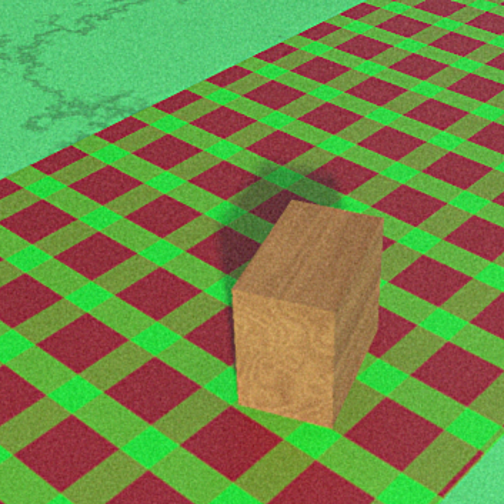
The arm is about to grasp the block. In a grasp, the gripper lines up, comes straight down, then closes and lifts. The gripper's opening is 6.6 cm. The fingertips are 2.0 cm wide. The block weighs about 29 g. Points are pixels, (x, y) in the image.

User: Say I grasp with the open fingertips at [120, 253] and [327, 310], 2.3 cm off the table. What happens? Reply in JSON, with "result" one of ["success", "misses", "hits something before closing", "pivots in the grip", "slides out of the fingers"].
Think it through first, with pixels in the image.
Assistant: Way in: a finger hits the block at [370, 244].
Answer: {"result": "hits something before closing"}
